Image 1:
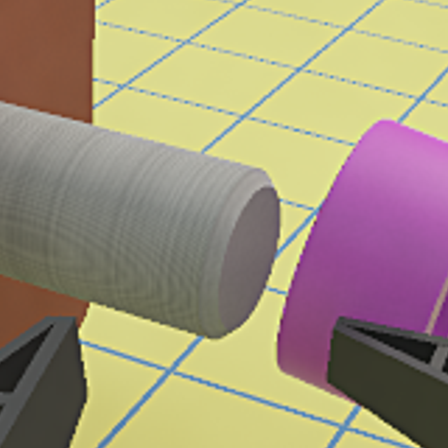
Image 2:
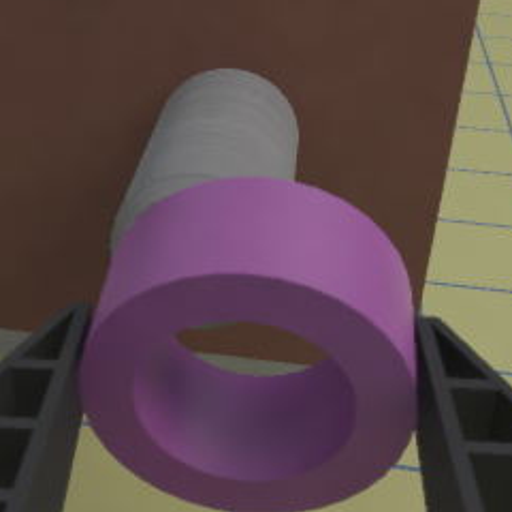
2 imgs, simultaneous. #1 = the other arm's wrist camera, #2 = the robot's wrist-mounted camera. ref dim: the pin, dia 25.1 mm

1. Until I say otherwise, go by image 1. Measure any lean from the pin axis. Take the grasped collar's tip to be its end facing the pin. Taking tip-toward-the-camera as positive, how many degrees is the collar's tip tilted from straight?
5 degrees
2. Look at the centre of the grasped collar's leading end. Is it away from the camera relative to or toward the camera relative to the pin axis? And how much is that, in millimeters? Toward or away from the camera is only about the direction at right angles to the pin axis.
away, 8 mm
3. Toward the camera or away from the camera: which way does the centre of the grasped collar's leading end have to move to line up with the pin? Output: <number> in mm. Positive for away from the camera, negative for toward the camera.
-8
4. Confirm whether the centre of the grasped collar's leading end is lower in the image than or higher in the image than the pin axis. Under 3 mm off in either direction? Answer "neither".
higher
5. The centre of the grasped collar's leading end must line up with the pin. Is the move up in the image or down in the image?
down
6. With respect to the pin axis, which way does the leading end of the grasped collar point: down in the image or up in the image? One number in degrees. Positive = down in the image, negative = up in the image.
-7
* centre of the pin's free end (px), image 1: [250, 258]
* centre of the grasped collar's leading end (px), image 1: [335, 245]
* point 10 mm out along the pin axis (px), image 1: [316, 277]
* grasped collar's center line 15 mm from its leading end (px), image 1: [431, 285]
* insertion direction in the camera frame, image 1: [-0.93, -0.27, 0.26]
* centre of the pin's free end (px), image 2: [194, 261]
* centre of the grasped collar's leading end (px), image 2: [256, 303]
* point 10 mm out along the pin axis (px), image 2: [185, 298]
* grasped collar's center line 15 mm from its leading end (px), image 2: [245, 383]
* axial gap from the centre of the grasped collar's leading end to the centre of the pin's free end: 9 mm
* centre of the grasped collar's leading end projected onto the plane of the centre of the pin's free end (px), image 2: [261, 268]
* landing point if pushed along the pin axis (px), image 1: [277, 229]
